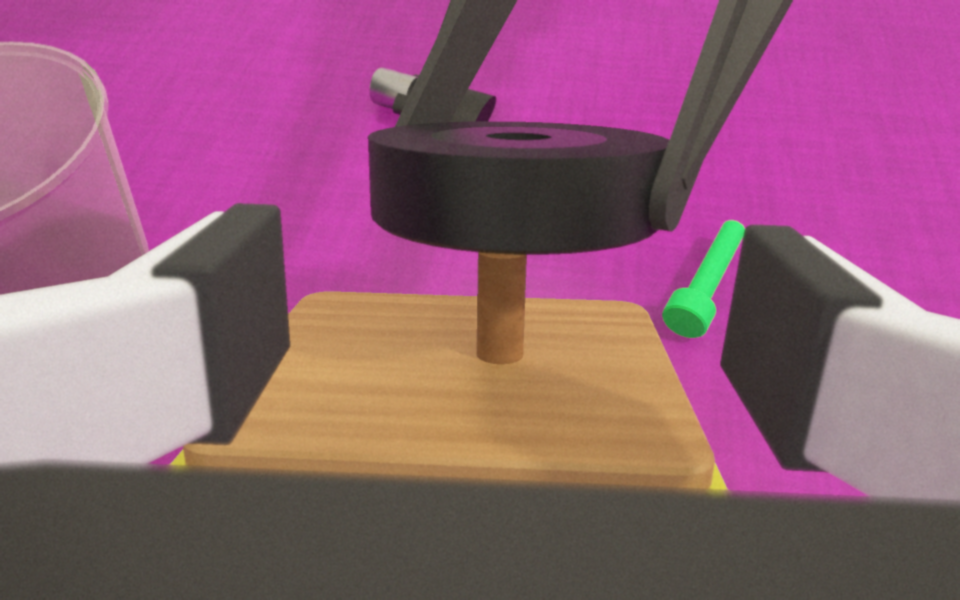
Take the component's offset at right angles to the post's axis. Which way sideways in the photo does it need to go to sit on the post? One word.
left
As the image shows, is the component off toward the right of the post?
Yes
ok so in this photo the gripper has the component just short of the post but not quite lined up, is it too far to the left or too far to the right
too far to the right
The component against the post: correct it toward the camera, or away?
away
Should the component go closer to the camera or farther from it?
Farther
